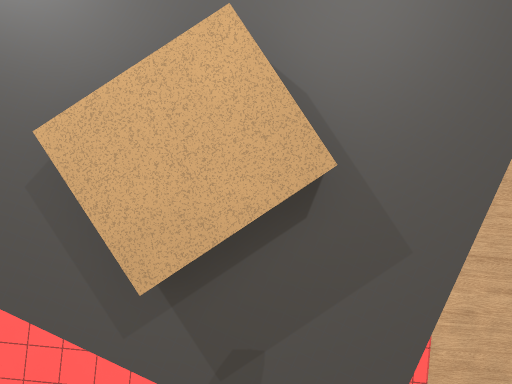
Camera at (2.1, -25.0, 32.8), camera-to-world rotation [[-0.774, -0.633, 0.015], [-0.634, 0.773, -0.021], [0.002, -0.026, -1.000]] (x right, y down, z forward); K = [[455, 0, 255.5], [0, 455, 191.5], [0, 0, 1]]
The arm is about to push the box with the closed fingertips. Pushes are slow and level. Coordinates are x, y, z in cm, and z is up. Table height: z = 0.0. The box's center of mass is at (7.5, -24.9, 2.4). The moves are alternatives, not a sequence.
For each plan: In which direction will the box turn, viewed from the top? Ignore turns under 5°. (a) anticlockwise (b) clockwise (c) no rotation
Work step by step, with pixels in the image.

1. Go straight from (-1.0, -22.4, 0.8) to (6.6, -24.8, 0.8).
Center of mass: (190, 152)
Path: (265, 259) to (203, 165)
Looking along the push, its line passes 0.2 cm right of the center of mass.
That leaves almost no lever to turn it.
Answer: c

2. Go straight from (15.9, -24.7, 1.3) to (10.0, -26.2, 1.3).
Center of mass: (190, 152)
Path: (97, 80) to (177, 118)
Looking along the push, its line passes 1.8 cm left of the center of mass.
Pushing on the left turns it clockwise.
Answer: b

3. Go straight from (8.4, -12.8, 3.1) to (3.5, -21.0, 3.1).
Center of mass: (190, 152)
Path: (60, 287) to (199, 236)
Looking along the push, its line passes 5.5 cm right of the center of mass.
Pushing on the right turns it counterclockwise.
Answer: a

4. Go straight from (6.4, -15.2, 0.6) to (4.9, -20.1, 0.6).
Center of mass: (190, 152)
Path: (118, 272) to (179, 232)
Looking along the push, its line passes 4.0 cm right of the center of mass.
Pushing on the right turns it counterclockwise.
Answer: a

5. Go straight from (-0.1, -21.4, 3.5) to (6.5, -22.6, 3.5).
Center of mass: (190, 152)
Path: (245, 268) to (178, 188)
Looking along the push, its line passes 2.0 cm left of the center of mass.
Pushing on the left turns it clockwise.
Answer: b

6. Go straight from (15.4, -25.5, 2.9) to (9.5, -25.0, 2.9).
Center of mass: (190, 152)
Path: (103, 69) to (166, 131)
Looking along the push, its line passes 0.1 cm right of the center of mass.
That leaves almost no lever to turn it.
Answer: c

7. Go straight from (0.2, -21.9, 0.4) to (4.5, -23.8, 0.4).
Center of mass: (190, 152)
Path: (247, 253) to (217, 194)
Looking along the push, its line passes 0.2 cm right of the center of mass.
That leaves almost no lever to turn it.
Answer: c

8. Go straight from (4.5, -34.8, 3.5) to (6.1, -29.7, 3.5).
Center of mass: (190, 152)
Path: (322, 62) to (253, 107)
The line of the push goes through the center of mass.
That leaves almost no lever to turn it.
Answer: c
